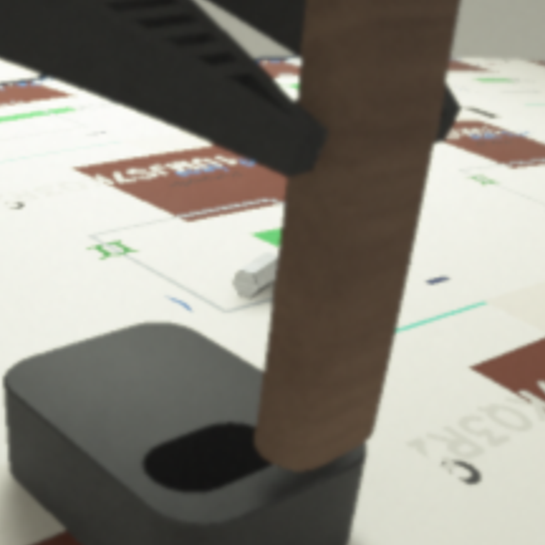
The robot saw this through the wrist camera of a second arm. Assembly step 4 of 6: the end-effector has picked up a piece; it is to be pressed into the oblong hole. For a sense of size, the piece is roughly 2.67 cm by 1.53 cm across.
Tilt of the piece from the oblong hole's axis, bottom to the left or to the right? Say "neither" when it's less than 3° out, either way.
neither
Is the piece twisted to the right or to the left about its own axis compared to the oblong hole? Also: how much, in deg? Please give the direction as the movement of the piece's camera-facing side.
0.4° right
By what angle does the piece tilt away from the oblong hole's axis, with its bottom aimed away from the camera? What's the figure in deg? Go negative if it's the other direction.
+5.6
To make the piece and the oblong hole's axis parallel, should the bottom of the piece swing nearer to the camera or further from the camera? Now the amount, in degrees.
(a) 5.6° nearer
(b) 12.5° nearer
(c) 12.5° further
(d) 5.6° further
a
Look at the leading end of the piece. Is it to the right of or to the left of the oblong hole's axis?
right
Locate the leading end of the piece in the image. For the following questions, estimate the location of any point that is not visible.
[314, 437]
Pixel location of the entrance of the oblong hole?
[213, 455]
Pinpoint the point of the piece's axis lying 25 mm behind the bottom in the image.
[334, 328]
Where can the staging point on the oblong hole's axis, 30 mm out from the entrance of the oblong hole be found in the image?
[224, 317]
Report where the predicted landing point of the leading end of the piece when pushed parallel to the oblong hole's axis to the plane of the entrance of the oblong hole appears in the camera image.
[311, 461]
